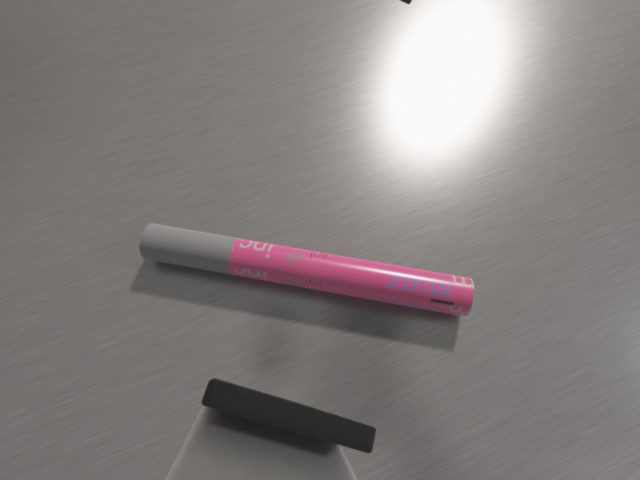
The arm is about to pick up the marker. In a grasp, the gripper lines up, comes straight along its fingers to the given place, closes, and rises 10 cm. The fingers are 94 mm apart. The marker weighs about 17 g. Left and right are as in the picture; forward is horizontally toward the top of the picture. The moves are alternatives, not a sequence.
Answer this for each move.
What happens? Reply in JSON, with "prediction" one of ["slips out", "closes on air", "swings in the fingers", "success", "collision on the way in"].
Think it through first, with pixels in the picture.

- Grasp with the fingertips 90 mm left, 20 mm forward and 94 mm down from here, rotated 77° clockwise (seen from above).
Open fingertips: (20, 238) and (230, 246)
Their height above the table: 10 mm
Way in: a finger hits the marker at (248, 259).
Answer: {"prediction": "collision on the way in"}

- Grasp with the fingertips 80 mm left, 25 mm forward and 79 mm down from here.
Open fingertips: (78, 326) and (180, 126)
Their height above the table: 25 mm
Way in: clear.
Between the pads: nothing. They close 8 mm short of it.
Answer: {"prediction": "closes on air"}
